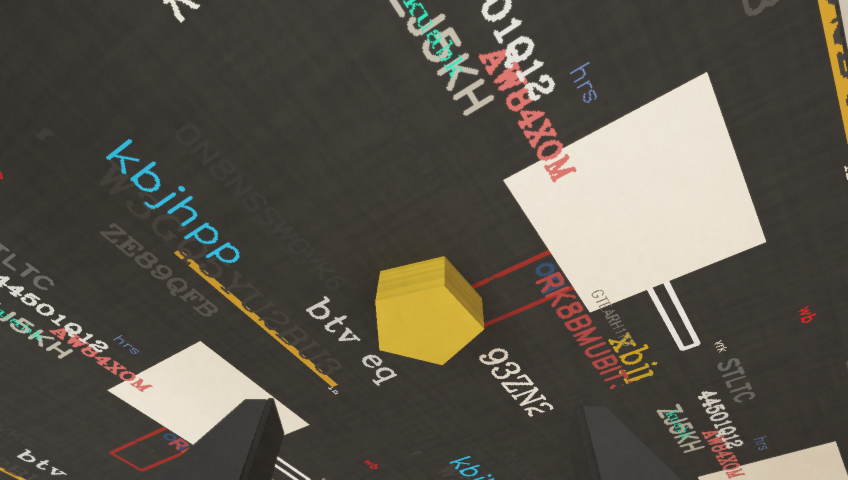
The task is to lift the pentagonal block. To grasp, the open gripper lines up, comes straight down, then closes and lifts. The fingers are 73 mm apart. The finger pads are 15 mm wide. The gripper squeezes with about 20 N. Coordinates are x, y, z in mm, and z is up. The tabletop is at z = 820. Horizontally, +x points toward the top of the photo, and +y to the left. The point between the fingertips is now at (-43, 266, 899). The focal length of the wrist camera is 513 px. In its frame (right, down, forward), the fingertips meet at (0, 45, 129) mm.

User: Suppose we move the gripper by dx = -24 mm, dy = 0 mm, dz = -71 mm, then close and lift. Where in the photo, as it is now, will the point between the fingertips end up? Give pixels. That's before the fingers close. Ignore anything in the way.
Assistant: (430, 295)

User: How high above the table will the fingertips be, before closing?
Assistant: 8 mm

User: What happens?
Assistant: It's held firmly, and lifts cleanly.

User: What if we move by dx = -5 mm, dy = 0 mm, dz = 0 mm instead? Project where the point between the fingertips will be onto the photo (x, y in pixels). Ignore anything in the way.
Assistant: (423, 430)

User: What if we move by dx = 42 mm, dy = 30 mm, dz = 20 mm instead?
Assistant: (248, 367)

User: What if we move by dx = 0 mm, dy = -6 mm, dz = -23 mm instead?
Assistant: (448, 349)
